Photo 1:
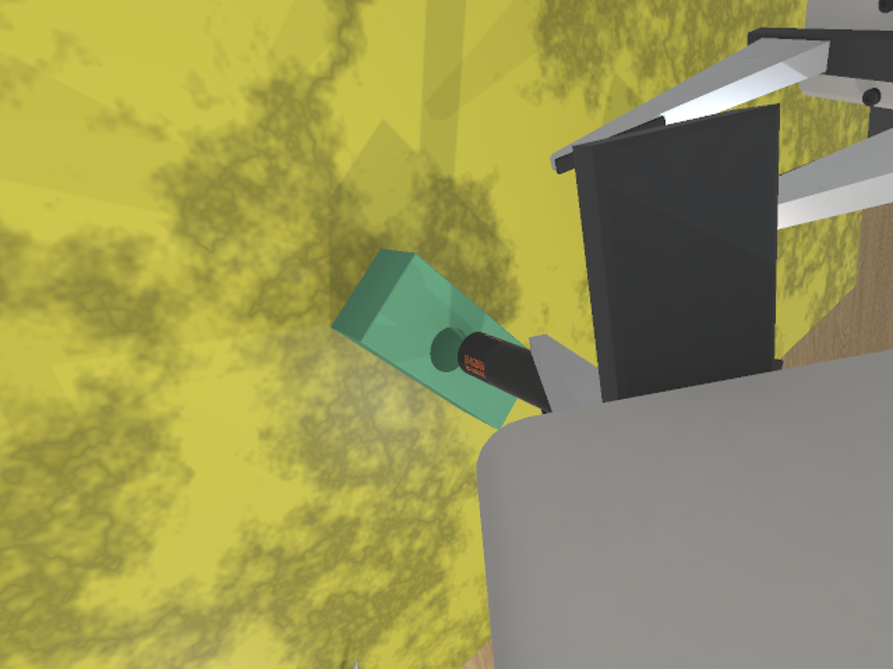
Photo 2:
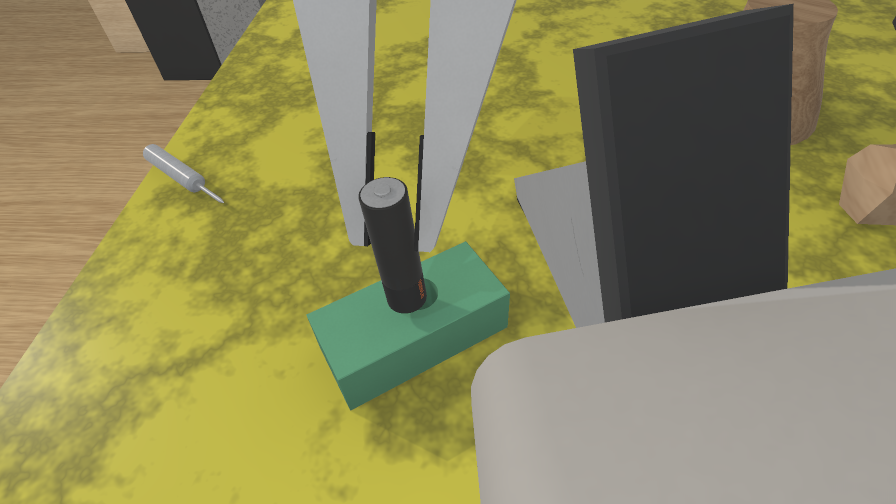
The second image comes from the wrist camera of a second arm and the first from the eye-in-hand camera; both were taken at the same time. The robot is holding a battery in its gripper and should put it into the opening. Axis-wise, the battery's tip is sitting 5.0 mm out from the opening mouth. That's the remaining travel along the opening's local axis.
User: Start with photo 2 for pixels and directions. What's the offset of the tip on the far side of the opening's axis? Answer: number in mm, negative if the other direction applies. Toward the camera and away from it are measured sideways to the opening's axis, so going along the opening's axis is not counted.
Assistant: -5.0
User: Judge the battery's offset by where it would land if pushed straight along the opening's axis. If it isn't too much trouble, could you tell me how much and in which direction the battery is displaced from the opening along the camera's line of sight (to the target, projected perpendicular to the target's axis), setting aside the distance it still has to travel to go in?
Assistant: 5.0 mm toward the camera
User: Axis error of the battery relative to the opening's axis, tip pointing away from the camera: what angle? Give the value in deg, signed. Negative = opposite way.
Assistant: -1
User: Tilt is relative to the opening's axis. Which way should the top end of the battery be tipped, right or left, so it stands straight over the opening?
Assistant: It should be tipped right.
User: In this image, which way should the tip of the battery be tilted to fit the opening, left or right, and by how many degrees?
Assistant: Left, 2 degrees
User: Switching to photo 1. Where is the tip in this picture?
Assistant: [474, 352]
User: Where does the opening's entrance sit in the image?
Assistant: [449, 349]
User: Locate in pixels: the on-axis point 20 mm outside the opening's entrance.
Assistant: [488, 364]
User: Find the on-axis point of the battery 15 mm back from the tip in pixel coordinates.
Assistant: [505, 365]
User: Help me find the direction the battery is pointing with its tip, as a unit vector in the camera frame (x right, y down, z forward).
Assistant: [-0.58, -0.23, 0.78]
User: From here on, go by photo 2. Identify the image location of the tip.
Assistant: [407, 297]
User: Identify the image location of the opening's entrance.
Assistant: [417, 293]
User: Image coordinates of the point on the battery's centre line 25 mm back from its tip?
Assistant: [396, 250]
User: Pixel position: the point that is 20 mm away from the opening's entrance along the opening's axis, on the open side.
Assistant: [412, 258]
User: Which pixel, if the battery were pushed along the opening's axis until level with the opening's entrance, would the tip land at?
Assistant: [408, 306]
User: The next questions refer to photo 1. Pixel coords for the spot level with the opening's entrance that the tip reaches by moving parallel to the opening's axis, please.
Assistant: [465, 349]
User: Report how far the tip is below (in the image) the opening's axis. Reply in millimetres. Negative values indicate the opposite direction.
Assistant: -1.9
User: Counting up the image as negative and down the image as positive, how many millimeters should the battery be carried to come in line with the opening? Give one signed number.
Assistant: +1.9 mm
